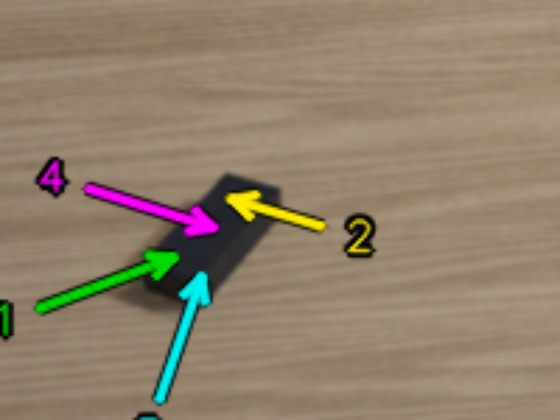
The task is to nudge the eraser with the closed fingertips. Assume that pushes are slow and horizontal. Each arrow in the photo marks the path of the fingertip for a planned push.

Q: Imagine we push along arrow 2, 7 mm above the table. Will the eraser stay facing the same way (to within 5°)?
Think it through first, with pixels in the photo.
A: The push goes from [321, 226] to [231, 199].
In the photo, it goes mostly left.
The center of mass is at [214, 237].
The push's line passes above the center of mass.
Pushing left, above the center of mass, turns it counterclockwise.
Answer: No
